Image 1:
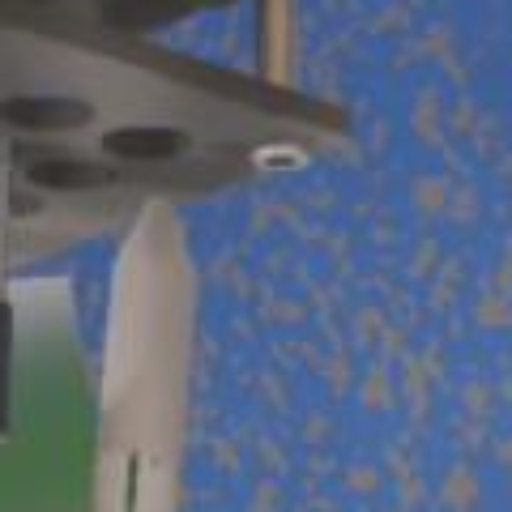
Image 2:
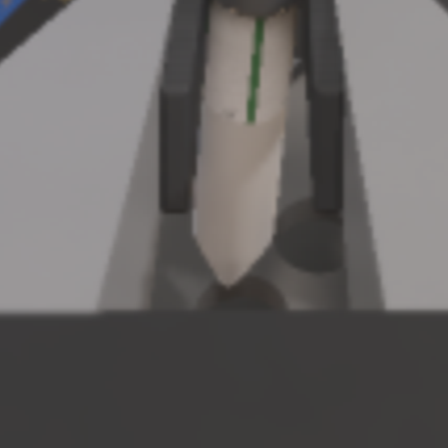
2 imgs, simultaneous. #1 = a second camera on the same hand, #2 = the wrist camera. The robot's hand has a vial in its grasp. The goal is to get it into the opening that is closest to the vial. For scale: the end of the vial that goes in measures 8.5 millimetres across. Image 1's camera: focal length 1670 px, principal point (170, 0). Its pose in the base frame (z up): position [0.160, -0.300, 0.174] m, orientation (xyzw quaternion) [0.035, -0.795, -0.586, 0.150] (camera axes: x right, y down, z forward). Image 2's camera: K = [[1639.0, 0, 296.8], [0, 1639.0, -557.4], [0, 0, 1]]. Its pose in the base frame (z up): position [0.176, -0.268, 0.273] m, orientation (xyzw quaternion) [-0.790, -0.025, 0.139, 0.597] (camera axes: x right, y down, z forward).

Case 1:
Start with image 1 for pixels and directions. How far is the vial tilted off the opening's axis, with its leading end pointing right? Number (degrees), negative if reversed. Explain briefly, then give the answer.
Leading end at (159, 199)
20 mm back along its center line: (145, 389)
If it were straight, that would be at (159, 390)
The difference has a component of 14.4 px left
At about 10.04 px/mm, that's 14.4 / 10.04 = 1.4 mm
Its back end leans asin(1.4 / 20) = 4° that way, so its leading end points right
=> 4
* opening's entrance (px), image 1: (147, 142)
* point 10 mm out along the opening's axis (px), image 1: (146, 232)
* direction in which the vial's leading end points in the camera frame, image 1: [0.07, -0.89, 0.44]
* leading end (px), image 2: (228, 277)
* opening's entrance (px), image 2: (241, 315)
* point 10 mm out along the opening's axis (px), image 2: (240, 249)
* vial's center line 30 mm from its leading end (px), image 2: (248, 66)
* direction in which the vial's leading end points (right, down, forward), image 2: [-0.08, 0.90, 0.42]
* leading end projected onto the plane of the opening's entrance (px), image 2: (228, 319)
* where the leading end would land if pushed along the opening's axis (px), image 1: (159, 141)
